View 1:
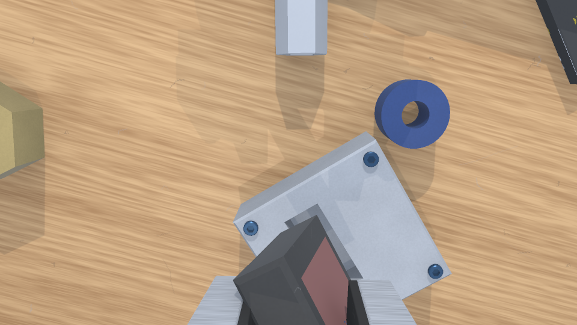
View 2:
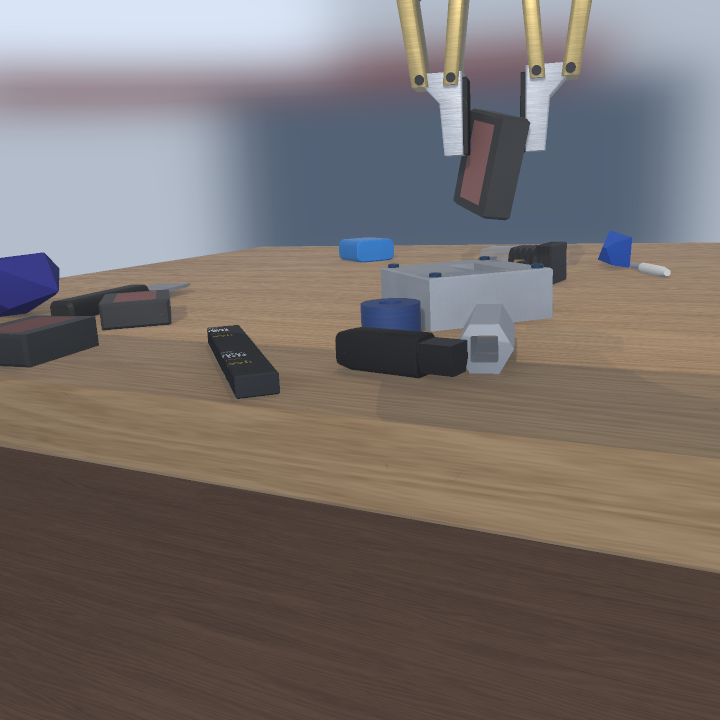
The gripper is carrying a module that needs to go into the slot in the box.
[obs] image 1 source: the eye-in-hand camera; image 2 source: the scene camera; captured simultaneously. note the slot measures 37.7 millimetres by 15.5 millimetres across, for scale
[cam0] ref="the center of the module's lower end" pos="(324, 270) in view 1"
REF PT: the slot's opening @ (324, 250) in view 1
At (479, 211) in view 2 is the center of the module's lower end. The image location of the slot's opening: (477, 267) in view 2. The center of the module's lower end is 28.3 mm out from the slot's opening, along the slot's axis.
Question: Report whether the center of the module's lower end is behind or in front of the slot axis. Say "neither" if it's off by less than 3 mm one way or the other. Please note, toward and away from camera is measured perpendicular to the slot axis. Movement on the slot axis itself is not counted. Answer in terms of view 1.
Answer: In front
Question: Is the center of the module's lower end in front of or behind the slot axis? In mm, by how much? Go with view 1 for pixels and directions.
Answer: In front, 6 mm
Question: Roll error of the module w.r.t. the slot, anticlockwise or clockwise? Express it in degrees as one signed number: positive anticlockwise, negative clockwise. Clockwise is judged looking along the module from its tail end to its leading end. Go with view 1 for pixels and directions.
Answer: -1.7
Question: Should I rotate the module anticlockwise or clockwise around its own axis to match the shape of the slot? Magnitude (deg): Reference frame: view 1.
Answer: Anticlockwise, 1.7 deg
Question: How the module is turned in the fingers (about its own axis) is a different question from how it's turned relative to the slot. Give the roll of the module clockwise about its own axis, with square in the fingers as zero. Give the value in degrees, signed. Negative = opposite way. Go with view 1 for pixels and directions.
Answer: -30.0
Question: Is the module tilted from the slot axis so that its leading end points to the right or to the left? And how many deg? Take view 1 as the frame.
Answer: Right, 11.3 deg
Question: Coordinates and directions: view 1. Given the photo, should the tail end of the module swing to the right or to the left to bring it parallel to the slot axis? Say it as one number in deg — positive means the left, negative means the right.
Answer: -11.3
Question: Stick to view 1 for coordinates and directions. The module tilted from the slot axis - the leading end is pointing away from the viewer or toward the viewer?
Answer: Away
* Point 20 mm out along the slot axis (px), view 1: (327, 273)
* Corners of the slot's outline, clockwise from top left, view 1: (284, 222), (317, 203), (363, 278), (331, 295)
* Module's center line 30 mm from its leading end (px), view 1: (307, 308)
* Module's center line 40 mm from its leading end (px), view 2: (496, 129)
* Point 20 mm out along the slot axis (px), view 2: (477, 227)
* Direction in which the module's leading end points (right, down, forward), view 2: [-0.14, 0.92, 0.37]
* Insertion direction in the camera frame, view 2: [0.05, 0.97, 0.22]
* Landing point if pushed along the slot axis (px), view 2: (480, 268)
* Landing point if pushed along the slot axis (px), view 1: (320, 238)
